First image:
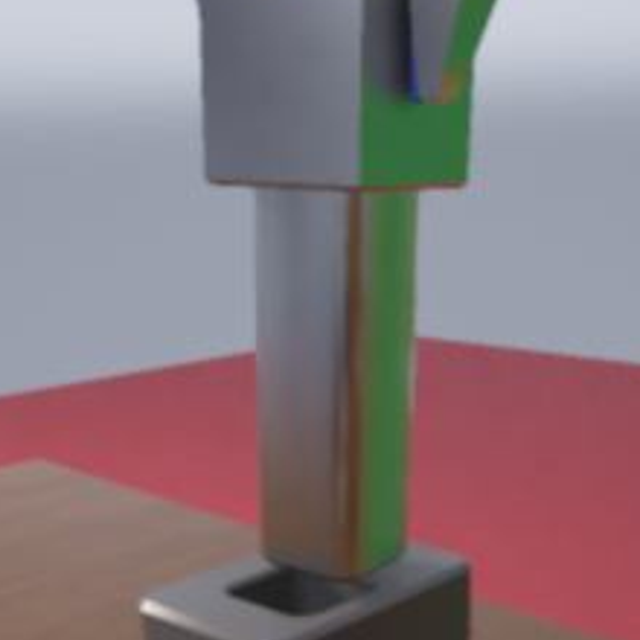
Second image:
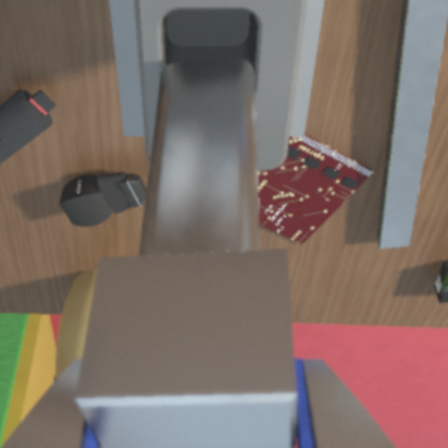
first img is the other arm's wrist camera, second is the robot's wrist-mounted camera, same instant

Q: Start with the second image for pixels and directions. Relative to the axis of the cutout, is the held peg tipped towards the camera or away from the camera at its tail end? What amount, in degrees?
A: 2° away
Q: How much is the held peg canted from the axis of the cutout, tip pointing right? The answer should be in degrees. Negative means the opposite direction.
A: +2
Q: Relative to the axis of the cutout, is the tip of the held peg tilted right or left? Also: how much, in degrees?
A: 2° right
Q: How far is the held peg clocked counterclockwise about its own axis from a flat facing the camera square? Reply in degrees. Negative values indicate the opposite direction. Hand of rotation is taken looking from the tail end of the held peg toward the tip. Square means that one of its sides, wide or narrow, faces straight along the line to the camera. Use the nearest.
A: +7
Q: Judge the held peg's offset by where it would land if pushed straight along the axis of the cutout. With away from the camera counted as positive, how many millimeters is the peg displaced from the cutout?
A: 11 mm
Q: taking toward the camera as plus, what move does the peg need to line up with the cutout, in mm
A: +11 mm
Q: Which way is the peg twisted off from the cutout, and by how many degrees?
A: Counterclockwise, 6°
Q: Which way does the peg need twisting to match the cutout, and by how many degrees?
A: Clockwise, 6°
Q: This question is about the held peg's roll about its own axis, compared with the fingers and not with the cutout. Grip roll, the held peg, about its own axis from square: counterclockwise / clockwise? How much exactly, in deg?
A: 6° counterclockwise
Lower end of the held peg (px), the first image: (333, 558)
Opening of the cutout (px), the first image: (302, 586)
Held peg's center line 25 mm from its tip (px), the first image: (335, 448)
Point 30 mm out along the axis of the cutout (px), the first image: (295, 451)
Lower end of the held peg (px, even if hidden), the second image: (209, 100)
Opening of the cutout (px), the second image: (209, 59)
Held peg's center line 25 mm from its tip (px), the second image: (207, 155)
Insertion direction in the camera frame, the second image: [0.00, -0.78, 0.62]
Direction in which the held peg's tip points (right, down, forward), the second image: [0.03, -0.80, 0.60]
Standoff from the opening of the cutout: 4 mm
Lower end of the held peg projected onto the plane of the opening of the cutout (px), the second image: (209, 93)
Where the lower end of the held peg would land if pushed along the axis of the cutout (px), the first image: (334, 573)
